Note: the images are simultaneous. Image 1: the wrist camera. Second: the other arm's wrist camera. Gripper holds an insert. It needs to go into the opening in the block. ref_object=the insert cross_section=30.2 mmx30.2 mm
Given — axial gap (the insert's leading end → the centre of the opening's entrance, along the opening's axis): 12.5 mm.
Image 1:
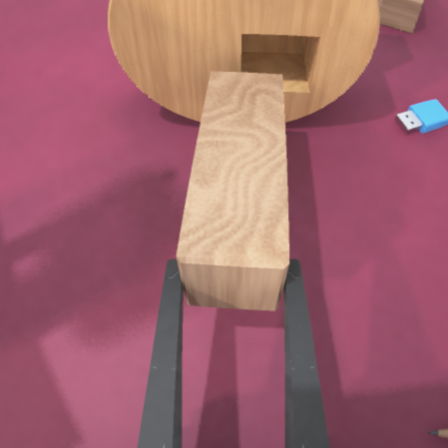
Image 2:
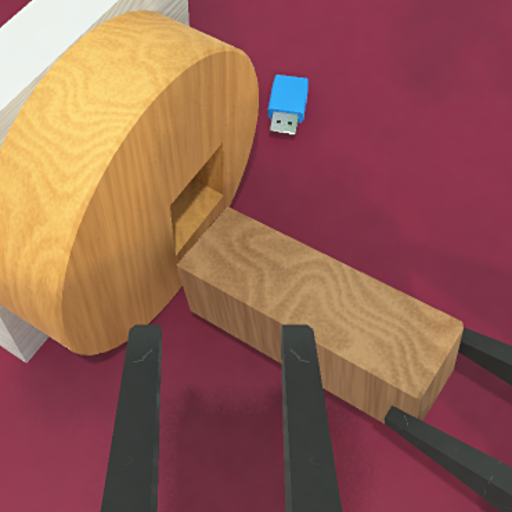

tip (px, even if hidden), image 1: (245, 99)
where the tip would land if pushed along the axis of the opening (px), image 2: (178, 242)
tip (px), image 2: (206, 258)
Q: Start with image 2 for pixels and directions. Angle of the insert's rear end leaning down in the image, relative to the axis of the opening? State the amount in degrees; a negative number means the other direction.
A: -1
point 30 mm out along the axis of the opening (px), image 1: (282, 111)
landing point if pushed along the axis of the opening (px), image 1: (245, 80)
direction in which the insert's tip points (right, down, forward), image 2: [-0.80, -0.40, 0.45]
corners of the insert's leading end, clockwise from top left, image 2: (223, 209), (232, 253), (189, 305), (176, 263)
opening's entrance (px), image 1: (278, 64)
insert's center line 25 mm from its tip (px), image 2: (261, 288)
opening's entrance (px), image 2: (198, 200)
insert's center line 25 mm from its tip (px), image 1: (243, 135)
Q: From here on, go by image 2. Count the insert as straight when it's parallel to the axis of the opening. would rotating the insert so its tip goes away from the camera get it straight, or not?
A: no
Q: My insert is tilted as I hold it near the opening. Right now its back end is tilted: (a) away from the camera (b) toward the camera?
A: b
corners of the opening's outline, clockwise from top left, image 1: (241, 33), (320, 37), (309, 92), (240, 90)
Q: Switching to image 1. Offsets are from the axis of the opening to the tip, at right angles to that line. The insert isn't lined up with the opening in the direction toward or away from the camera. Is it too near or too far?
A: Too far
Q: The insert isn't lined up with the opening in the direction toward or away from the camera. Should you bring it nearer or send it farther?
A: Nearer
